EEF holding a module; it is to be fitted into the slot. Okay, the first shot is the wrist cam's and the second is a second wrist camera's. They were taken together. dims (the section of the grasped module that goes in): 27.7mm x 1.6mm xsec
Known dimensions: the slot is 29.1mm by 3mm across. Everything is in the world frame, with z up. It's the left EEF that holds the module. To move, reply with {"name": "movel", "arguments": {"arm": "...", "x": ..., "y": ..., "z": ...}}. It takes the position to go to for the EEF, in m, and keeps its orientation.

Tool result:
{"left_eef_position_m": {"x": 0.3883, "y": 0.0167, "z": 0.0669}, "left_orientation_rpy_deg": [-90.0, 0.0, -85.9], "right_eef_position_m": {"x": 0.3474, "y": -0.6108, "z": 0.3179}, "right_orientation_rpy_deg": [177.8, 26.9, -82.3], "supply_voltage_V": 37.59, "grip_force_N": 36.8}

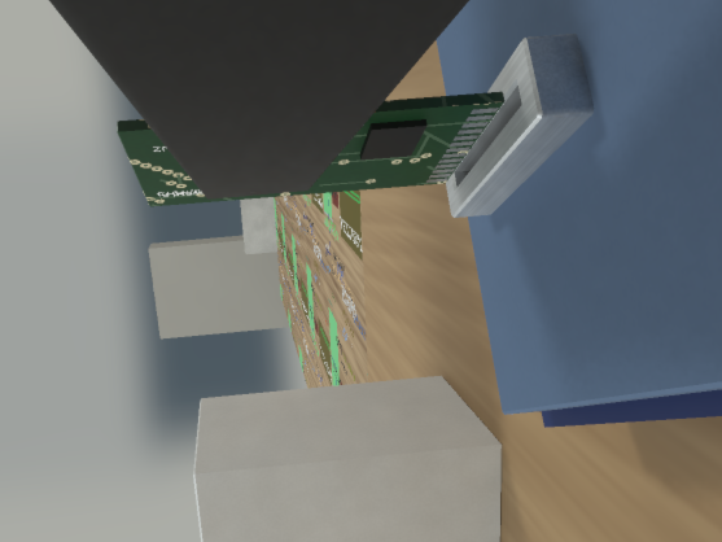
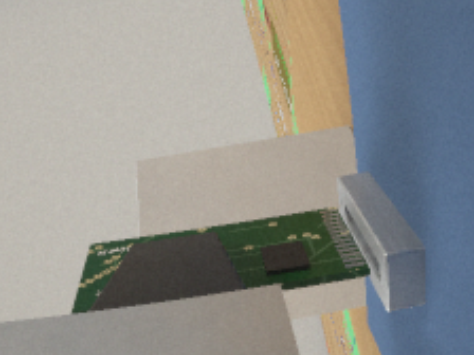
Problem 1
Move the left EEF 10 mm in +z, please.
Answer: {"name": "movel", "arguments": {"arm": "left", "x": 0.3883, "y": 0.0167, "z": 0.0769}}
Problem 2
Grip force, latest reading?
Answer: 36.8 N
